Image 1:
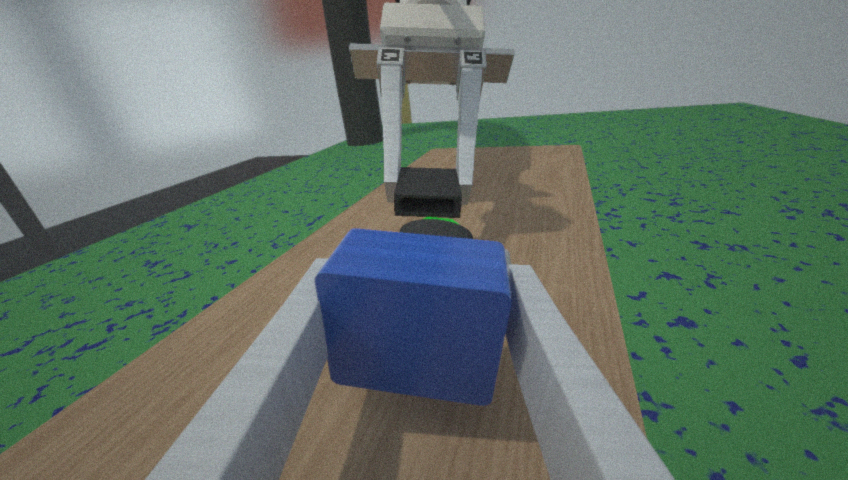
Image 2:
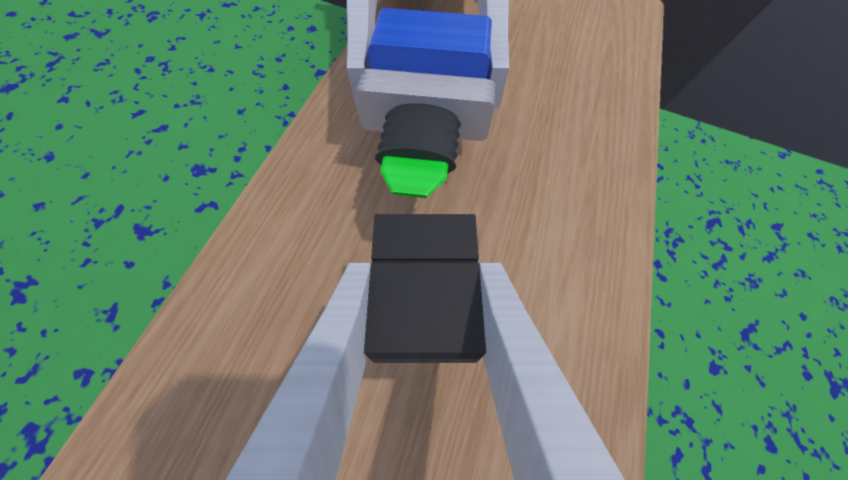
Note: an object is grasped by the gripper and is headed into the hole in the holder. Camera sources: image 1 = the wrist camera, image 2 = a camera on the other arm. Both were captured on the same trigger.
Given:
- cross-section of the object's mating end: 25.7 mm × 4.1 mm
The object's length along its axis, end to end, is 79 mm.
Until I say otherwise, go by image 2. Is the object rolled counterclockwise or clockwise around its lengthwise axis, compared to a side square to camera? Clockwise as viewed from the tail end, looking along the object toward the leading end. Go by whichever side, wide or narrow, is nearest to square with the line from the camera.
clockwise
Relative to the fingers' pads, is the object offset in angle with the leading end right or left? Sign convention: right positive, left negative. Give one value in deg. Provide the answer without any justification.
-7
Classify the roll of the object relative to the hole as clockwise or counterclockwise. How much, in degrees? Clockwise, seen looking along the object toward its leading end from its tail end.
0 degrees
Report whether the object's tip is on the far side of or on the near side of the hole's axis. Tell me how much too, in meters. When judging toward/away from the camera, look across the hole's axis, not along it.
far side, 0.0015 m
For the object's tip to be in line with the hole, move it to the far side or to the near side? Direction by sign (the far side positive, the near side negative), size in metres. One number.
-0.0015
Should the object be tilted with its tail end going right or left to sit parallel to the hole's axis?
left
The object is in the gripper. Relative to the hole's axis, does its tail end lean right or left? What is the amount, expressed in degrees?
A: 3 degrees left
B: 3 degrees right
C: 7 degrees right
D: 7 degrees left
C
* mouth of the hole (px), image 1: (427, 206)
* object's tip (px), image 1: (439, 219)
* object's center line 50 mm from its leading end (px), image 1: (424, 282)
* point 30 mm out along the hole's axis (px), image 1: (427, 234)
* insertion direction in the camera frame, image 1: [0.01, -0.49, 0.87]
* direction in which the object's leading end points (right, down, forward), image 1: [0.14, -0.48, 0.87]
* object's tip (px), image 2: (409, 195)
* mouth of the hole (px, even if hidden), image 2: (425, 222)
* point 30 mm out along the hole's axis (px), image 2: (425, 155)
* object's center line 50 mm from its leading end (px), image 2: (426, 100)
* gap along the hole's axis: 0.0125 m
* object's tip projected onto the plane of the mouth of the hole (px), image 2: (408, 224)
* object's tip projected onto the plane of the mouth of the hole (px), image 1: (438, 209)
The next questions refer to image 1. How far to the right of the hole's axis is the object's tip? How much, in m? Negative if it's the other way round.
0.0056
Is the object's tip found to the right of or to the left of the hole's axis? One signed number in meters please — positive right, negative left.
0.0056
